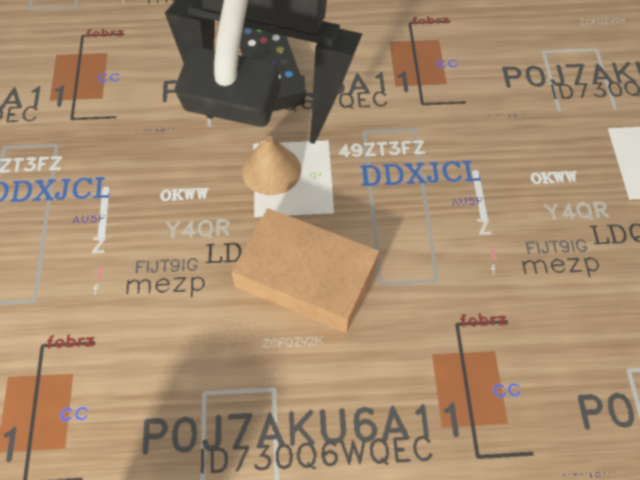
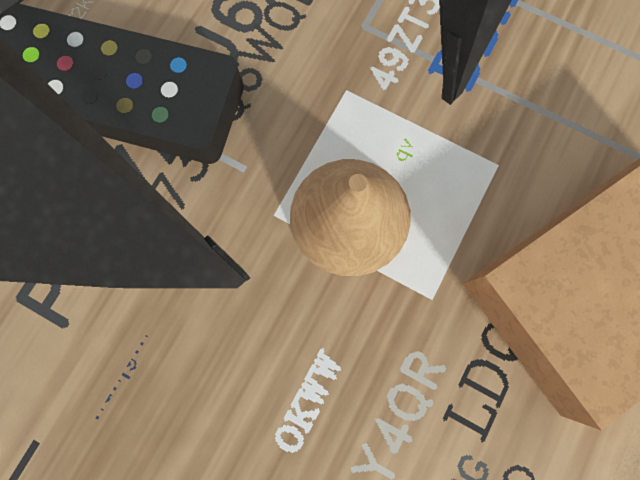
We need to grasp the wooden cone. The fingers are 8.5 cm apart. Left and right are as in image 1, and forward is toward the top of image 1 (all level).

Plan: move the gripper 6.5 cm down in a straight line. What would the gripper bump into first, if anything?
The table
